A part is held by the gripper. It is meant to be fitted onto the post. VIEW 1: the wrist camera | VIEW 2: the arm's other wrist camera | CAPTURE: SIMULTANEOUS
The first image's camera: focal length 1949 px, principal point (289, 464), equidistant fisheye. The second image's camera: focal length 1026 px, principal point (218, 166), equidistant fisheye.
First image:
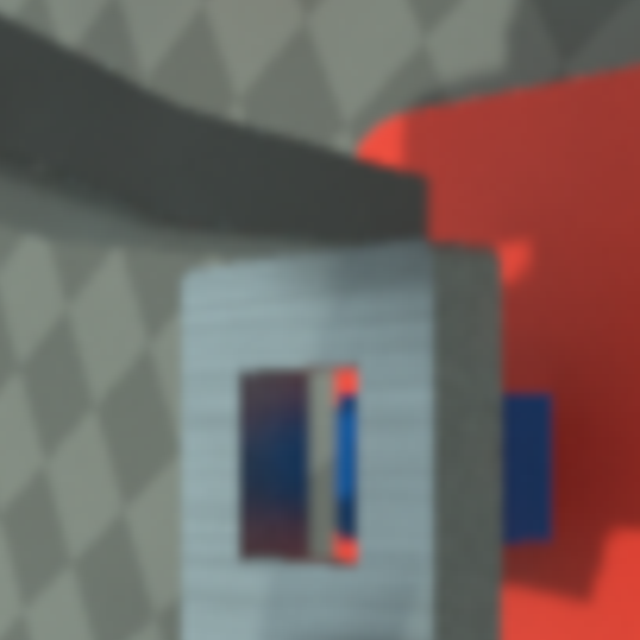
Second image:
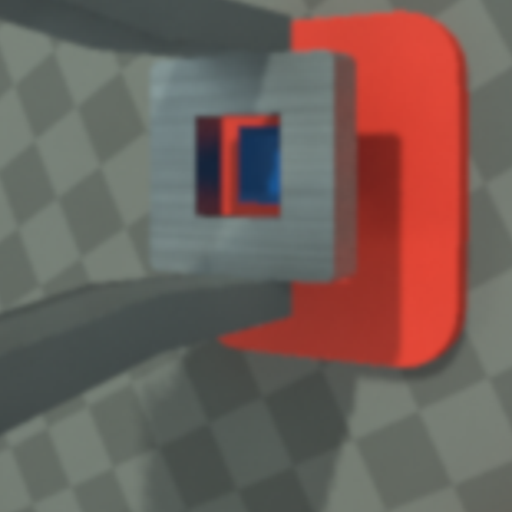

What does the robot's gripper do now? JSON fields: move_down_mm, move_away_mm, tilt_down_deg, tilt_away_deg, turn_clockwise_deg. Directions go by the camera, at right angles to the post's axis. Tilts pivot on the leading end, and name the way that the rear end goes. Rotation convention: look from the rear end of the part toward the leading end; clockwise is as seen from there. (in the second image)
{"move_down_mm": -0.3, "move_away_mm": 0.0, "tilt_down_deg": 0, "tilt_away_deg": 0, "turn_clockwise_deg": 0}
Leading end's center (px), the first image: (367, 464)
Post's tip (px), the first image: (369, 468)
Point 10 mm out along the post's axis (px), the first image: (264, 468)
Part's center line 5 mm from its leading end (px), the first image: (316, 464)
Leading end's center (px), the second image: (263, 166)
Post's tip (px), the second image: (264, 164)
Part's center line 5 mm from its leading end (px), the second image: (244, 166)
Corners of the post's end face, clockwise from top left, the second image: (240, 136), (288, 135), (288, 194), (240, 193)
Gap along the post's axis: 0.2 mm
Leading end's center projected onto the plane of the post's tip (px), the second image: (264, 166)
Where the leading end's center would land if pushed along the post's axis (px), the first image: (369, 464)
